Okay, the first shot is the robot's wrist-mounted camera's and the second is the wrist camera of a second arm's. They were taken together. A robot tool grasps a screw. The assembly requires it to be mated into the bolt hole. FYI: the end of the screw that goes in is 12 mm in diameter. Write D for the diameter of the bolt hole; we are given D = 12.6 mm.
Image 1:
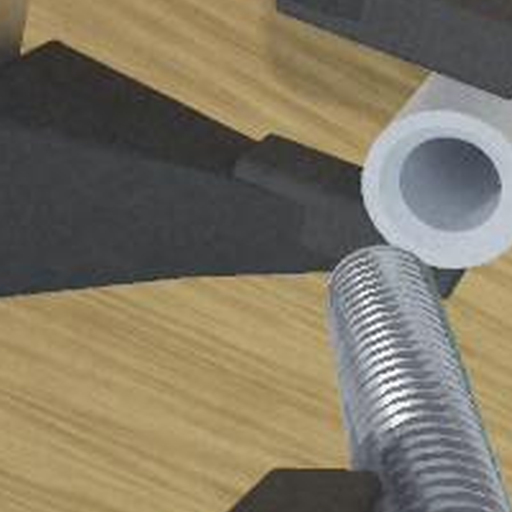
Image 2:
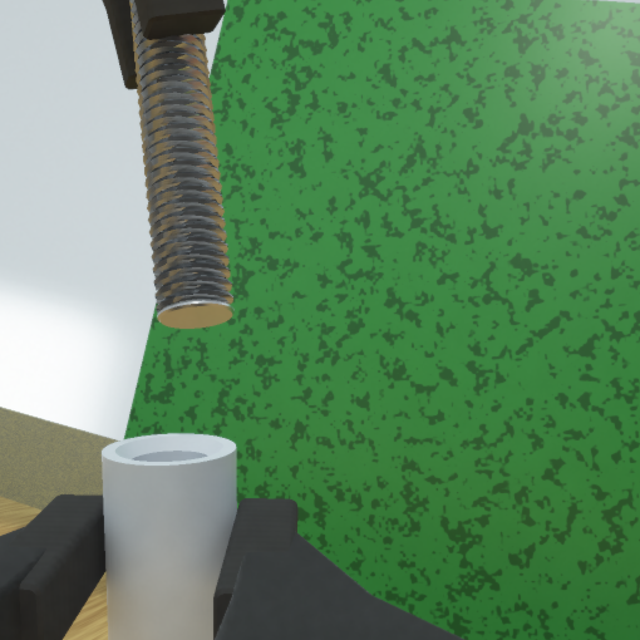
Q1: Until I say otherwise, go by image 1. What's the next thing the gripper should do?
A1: Swing the screw's back end 21° left, pivoting on its tip. Shift the screw 2.9 mm right and 3.9 mm up in the image. Then guide it straight in.
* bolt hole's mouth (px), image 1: (446, 191)
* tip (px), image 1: (379, 292)
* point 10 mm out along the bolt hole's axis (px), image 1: (426, 223)
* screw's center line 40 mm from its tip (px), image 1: (428, 483)
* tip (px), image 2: (196, 317)
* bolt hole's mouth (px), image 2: (170, 448)
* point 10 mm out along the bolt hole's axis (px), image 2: (168, 384)
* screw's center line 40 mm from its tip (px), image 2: (173, 84)
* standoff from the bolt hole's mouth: 20.3 mm
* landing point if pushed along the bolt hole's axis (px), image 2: (198, 450)
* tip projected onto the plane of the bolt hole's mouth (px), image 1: (425, 220)

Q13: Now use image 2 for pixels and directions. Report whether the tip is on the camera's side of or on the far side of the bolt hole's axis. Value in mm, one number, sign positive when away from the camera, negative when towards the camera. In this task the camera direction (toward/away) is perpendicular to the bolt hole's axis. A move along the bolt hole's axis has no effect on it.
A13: -2.2

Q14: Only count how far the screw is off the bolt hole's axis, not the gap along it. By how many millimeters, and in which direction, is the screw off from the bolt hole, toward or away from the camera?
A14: 2.2 mm toward the camera
